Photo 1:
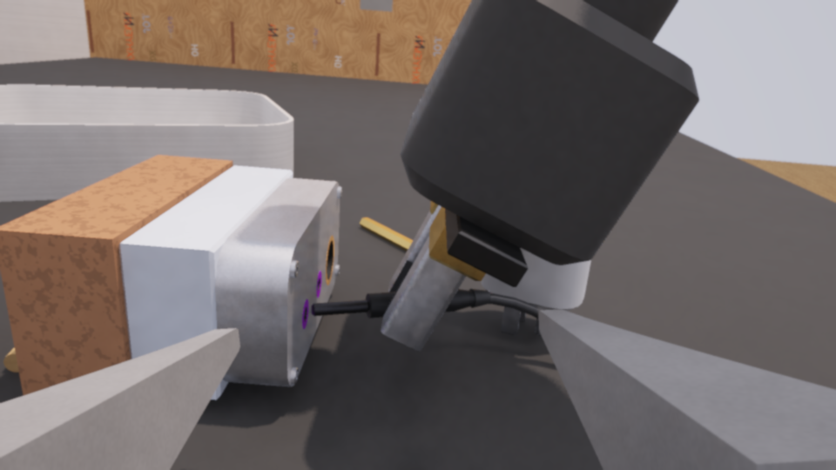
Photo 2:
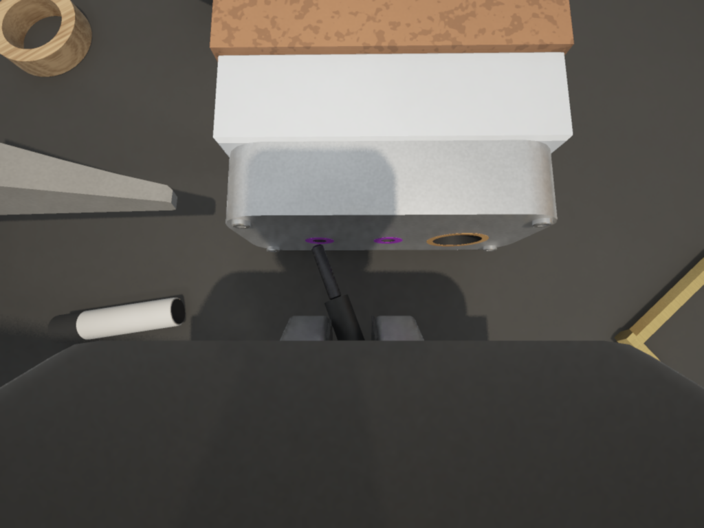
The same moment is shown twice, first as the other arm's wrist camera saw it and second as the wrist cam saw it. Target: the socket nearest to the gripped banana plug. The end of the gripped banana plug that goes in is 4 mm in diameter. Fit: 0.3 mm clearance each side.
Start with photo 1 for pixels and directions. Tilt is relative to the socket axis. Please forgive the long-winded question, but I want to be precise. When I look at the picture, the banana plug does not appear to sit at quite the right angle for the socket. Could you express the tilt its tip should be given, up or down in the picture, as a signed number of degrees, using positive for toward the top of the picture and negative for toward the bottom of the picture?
+8.8°
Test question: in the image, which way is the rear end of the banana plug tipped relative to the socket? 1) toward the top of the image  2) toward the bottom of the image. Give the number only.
1
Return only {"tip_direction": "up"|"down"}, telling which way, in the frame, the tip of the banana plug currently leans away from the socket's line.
{"tip_direction": "down"}
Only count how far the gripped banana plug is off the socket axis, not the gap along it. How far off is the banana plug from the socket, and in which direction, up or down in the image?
1.4 mm up
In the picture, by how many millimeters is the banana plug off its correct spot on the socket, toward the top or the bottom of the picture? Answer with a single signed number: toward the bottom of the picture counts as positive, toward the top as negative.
-1.4 mm
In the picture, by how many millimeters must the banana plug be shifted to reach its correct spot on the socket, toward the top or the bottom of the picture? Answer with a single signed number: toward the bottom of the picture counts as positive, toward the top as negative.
+1.4 mm
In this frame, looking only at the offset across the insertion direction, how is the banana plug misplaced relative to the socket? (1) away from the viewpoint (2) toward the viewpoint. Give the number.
2
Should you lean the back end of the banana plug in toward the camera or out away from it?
toward
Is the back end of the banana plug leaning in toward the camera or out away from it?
away
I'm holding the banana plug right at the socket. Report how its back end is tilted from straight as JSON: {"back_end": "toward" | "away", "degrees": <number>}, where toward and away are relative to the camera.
{"back_end": "away", "degrees": 18.6}
